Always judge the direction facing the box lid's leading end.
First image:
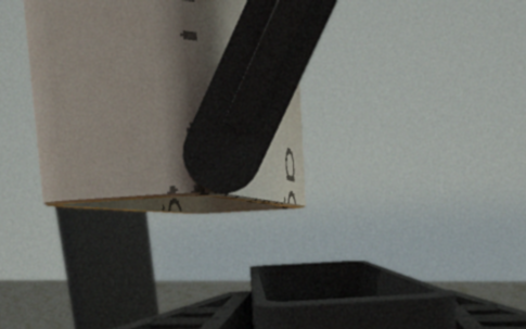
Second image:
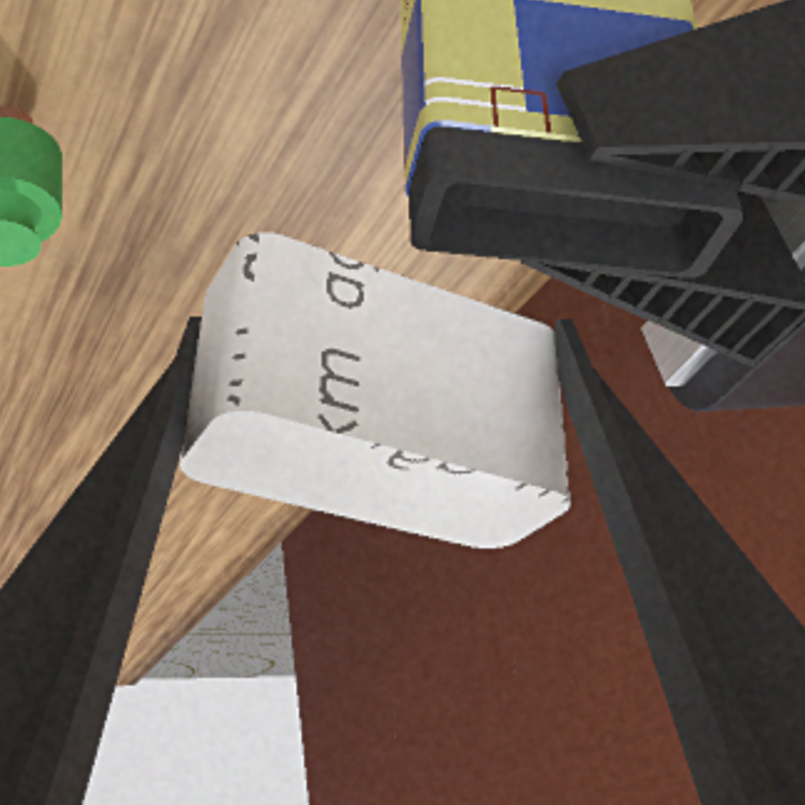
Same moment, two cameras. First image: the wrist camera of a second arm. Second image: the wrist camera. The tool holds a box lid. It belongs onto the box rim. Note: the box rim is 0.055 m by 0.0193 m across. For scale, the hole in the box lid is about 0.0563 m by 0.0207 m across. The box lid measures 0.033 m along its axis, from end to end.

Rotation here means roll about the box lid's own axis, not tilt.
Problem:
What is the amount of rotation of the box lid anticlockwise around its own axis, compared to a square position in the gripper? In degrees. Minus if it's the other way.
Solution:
26
